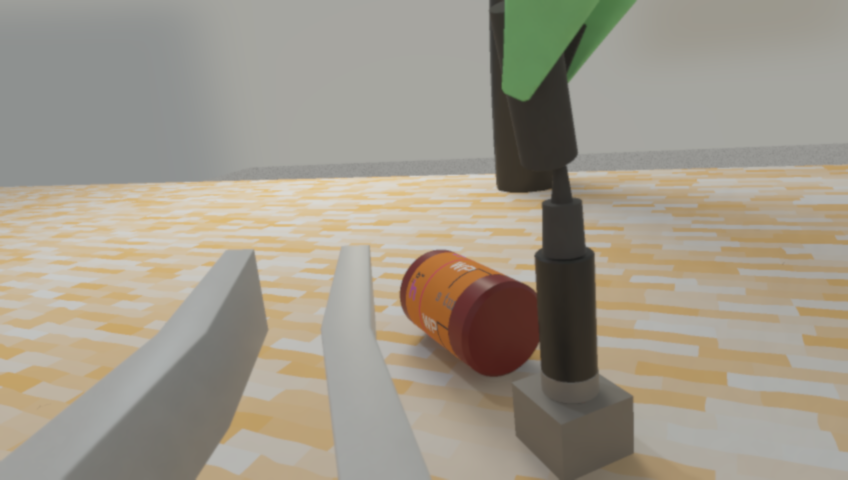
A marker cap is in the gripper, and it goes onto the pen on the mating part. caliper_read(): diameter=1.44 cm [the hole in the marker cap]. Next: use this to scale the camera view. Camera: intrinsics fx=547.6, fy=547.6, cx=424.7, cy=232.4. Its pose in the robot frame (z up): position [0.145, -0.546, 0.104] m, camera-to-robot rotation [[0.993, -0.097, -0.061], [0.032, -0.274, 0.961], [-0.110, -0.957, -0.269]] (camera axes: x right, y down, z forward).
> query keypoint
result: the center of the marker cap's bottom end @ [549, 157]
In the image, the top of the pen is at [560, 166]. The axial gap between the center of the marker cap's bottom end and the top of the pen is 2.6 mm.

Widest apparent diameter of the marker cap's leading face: 58 px
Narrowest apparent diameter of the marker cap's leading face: 25 px
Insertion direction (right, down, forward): [0.11, 0.96, 0.27]
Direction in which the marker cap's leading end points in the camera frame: [0.27, 0.82, 0.50]
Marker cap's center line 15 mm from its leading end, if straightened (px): [546, 104]
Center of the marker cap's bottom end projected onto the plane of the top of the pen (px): [549, 166]

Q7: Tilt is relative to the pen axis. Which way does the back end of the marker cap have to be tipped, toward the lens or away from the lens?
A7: Away from the lens

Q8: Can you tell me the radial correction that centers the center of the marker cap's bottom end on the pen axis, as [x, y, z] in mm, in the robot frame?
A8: [2.8, -1.4, 0.0]

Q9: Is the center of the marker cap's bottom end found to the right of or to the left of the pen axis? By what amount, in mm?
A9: Left, 3.0 mm

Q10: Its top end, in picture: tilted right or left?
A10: left

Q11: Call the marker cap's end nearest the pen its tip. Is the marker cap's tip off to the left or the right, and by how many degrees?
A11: The right, 6.3°

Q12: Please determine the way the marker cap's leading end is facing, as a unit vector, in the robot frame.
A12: [0.16, 0.27, -0.95]

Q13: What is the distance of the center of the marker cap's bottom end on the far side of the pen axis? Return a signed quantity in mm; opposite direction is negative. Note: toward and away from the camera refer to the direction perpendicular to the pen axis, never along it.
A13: 0.9
